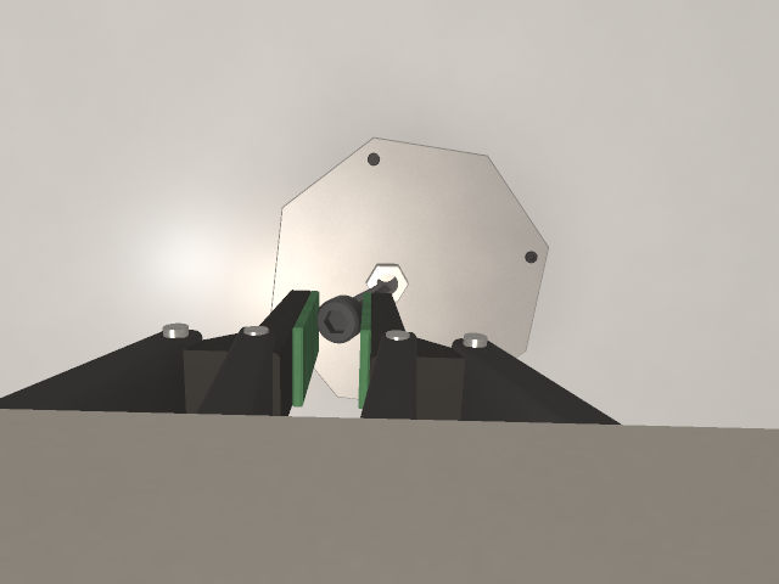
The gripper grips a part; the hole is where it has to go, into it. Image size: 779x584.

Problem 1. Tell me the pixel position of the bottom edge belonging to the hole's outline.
x=387, y=294

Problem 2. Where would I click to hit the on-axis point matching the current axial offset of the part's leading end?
x=389, y=298

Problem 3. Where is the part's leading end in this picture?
x=381, y=294

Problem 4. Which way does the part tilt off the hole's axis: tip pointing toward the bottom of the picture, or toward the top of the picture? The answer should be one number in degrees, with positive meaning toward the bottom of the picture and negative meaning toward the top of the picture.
+3

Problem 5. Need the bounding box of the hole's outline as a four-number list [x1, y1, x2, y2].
[376, 273, 398, 294]

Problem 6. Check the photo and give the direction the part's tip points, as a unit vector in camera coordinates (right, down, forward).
[0.28, -0.17, 0.94]

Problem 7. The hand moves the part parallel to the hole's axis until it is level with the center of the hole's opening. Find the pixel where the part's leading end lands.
x=380, y=281

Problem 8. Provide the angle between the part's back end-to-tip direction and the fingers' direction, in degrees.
18

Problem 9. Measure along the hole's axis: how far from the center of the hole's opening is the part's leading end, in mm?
Can't tell exactly from nearly end-on: roughly 11 to 33 mm. A look from the side would settle it.

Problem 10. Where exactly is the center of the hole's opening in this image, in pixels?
x=387, y=284

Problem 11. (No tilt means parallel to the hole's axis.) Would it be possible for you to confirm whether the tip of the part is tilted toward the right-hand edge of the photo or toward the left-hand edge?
It is tilted toward the right-hand edge.

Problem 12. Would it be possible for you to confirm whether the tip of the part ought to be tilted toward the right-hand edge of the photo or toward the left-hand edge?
It ought to be tilted toward the left-hand edge.

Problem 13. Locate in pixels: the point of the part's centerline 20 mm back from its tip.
x=362, y=306

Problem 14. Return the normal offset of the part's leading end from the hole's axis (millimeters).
2.7
